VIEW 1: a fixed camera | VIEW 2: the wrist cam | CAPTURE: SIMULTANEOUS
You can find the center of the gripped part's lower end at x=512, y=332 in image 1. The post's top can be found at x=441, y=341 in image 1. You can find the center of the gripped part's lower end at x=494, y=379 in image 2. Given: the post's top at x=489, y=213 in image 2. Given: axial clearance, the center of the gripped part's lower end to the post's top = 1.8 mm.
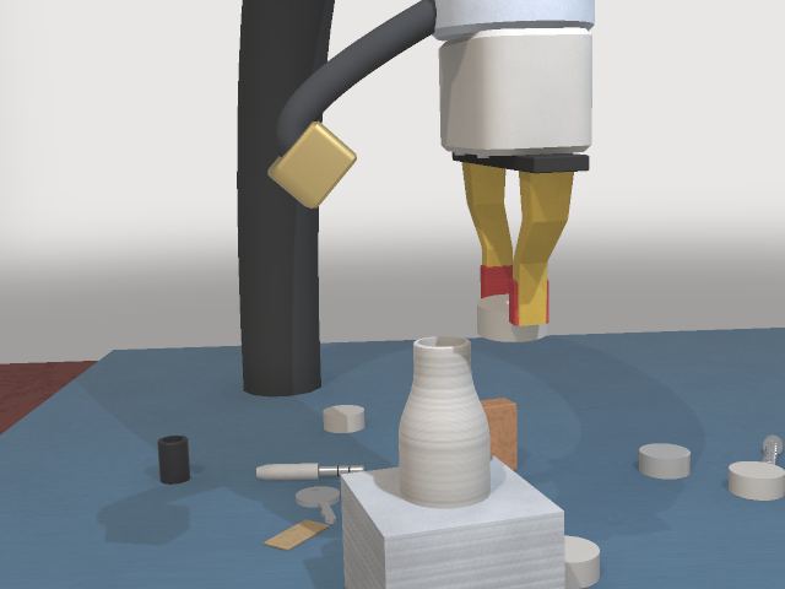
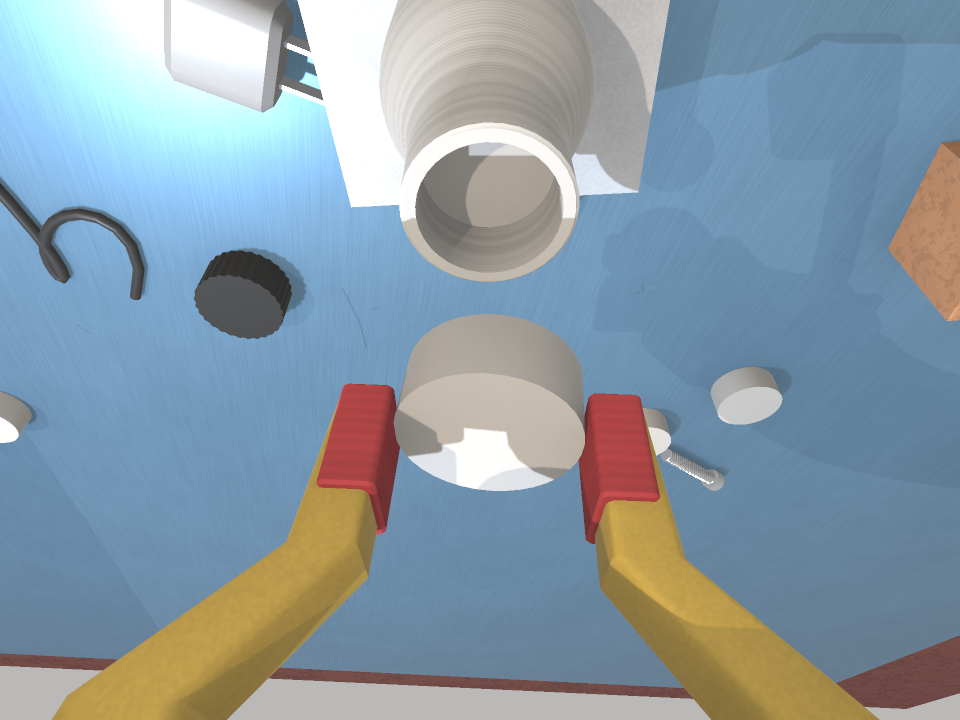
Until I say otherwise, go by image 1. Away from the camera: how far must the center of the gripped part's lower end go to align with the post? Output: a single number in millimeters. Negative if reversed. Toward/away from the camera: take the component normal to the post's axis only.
-11.4

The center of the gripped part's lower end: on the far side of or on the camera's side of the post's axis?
far side

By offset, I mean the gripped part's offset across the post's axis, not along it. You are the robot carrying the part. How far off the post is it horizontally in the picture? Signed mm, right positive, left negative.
+31.5 mm

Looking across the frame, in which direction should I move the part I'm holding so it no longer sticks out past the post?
To the left.

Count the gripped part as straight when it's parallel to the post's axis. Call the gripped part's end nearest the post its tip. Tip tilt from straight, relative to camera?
5.9° away from the camera.

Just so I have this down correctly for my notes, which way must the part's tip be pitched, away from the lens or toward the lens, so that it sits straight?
Toward

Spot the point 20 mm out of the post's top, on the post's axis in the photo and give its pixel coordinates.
x=440, y=297

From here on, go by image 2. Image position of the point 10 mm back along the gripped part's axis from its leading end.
x=489, y=422

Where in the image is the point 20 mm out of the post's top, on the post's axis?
x=491, y=308

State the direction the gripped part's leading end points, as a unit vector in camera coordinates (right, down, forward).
[0.10, -0.72, 0.69]

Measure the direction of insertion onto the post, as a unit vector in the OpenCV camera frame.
[0.00, -0.74, 0.67]

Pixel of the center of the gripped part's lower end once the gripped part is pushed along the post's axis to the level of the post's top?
x=494, y=372

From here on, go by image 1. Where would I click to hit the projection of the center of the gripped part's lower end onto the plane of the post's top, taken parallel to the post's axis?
x=512, y=335

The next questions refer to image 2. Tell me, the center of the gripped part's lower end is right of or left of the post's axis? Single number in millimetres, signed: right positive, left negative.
0.3
